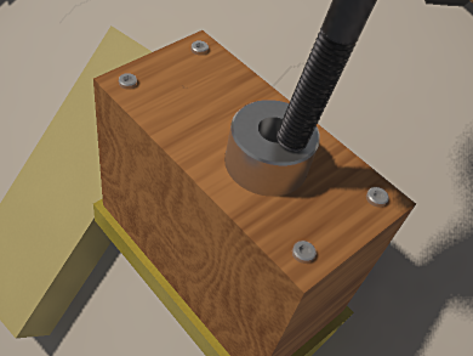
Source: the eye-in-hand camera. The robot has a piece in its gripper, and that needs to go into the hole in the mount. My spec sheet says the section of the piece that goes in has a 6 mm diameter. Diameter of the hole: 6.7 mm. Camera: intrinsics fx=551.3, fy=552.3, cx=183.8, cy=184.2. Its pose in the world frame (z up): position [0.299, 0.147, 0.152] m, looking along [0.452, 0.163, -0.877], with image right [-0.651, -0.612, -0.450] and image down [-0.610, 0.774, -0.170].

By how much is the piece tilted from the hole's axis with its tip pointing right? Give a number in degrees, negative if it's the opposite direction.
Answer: -4.6
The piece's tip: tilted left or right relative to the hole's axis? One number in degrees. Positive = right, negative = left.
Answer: -4.6
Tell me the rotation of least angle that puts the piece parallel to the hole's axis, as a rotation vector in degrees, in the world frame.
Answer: [-6, 2, 1]
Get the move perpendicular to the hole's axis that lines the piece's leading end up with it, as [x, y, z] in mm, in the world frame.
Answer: [3.8, 0.0, 0.1]
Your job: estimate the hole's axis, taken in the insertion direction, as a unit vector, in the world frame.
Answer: [0.03, 0.65, -0.76]
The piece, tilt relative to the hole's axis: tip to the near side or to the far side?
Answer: Near side
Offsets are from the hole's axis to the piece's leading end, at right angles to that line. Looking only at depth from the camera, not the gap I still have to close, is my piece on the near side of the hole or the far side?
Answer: It's on the near side.
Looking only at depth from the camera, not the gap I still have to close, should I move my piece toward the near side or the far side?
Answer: Toward the far side.
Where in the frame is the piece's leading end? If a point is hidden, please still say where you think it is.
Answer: (291, 140)
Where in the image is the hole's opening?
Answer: (275, 129)
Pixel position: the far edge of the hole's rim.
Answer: (279, 117)
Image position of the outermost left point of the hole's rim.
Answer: (258, 124)
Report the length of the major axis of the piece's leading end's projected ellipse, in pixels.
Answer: 32
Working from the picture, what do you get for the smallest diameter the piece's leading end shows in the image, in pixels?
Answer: 21
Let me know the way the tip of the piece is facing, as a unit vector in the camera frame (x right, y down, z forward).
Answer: [-0.17, 0.63, 0.76]
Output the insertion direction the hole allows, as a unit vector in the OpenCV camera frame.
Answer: [-0.07, 0.61, 0.79]
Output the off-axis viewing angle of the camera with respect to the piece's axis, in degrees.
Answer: 48.9
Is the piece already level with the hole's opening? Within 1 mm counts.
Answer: Yes
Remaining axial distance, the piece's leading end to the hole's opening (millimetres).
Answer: 0.4 mm
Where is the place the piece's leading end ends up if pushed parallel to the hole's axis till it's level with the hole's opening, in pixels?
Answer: (290, 141)
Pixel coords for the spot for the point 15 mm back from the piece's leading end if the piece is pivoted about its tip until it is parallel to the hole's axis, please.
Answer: (312, 77)
